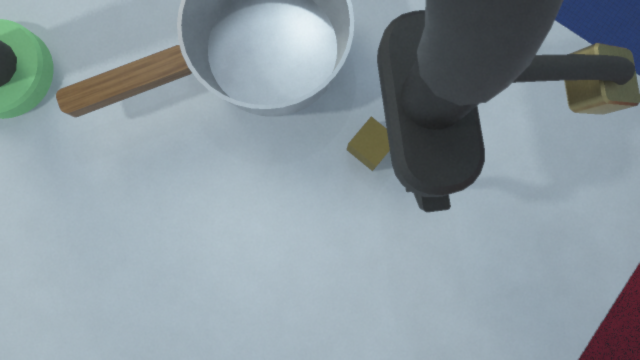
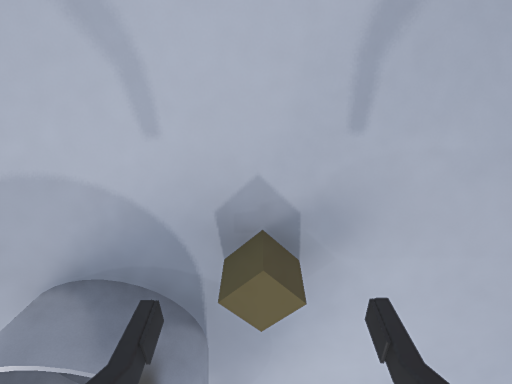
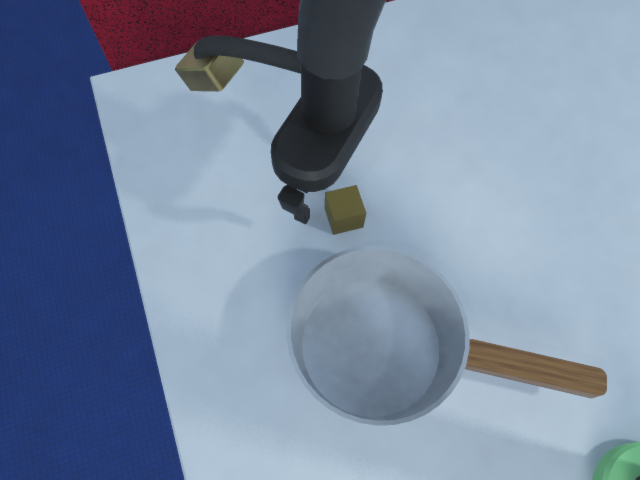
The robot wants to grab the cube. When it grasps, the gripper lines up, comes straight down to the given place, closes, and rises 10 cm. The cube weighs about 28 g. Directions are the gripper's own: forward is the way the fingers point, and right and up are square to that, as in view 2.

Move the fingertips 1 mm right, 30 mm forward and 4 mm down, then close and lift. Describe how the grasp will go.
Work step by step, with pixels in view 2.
Open fingertips: (182, 264) and (349, 262)
Their height above the table: 24 mm
Way in: clear.
The fingers overlap it by 8 mm from their tips.
They only catch its edge, so the first finger pushes it aside.
Answer: A finger catches its edge, and pushes it aside.

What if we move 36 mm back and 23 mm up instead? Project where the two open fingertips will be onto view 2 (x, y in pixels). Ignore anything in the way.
(105, 369) and (426, 368)

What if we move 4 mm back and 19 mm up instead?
(149, 284) and (379, 281)

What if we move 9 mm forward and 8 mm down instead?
(170, 305) and (357, 304)

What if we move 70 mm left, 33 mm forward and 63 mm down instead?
(80, 335) and (214, 334)

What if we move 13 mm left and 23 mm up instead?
(114, 267) and (340, 265)

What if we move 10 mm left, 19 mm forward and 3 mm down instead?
(152, 279) and (329, 277)
